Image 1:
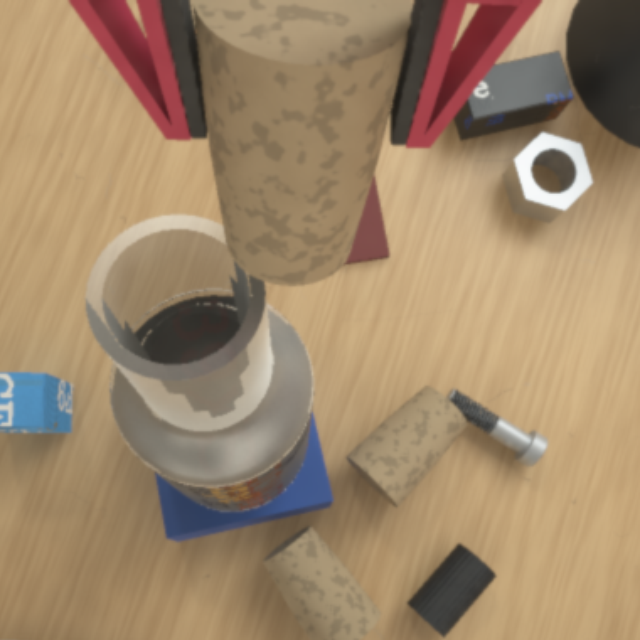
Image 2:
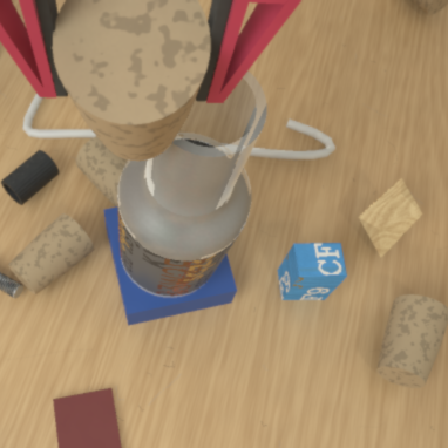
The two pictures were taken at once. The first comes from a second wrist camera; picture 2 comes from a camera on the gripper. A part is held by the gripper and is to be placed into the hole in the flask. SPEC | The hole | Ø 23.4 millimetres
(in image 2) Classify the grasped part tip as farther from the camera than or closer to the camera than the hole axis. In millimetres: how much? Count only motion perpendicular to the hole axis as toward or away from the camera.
10.4 mm closer
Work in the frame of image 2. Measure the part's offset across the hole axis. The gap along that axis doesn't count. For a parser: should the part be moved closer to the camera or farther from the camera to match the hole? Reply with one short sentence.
It should be moved farther from the camera.
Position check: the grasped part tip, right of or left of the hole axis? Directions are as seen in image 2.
left
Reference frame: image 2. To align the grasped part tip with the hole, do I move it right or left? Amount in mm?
16.5 mm right
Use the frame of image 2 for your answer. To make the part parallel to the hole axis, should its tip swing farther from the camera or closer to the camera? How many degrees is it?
17° closer
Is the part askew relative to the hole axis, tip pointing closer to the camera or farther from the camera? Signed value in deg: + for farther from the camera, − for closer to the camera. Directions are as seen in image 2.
17
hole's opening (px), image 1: (176, 295)
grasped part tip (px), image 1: (289, 237)
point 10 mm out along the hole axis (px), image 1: (164, 267)
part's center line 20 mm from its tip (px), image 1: (295, 127)
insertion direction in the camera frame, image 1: [-0.04, 0.25, 0.97]
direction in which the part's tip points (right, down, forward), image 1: [-0.08, 0.51, 0.86]
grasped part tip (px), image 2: (137, 118)
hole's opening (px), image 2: (209, 104)
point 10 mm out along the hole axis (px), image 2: (217, 77)
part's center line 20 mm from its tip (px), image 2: (134, 85)
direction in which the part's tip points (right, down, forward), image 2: [0.01, -0.04, 1.00]
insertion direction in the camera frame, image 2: [-0.04, 0.25, 0.97]
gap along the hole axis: 5.2 mm
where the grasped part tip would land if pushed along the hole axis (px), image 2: (137, 130)
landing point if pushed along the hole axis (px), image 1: (289, 253)
